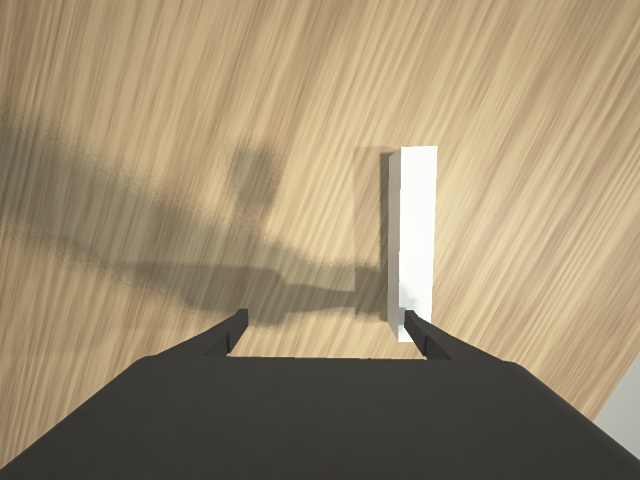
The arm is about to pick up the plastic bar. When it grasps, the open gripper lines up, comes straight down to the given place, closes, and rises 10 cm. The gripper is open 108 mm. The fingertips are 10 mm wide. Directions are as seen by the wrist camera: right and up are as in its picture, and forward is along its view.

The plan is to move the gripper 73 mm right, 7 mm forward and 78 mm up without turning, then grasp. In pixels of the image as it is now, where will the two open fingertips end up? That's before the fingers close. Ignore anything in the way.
(351, 207) and (502, 207)

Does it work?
Yes.

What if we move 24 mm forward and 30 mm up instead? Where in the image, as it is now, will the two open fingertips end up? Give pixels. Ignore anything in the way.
(257, 269) and (392, 270)

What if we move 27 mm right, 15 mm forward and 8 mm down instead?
(289, 321) and (431, 322)

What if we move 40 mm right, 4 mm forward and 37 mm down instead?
(305, 367) and (458, 370)

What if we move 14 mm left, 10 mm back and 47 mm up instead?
(221, 251) and (387, 251)

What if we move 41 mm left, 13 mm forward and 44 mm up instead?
(200, 252) and (342, 253)
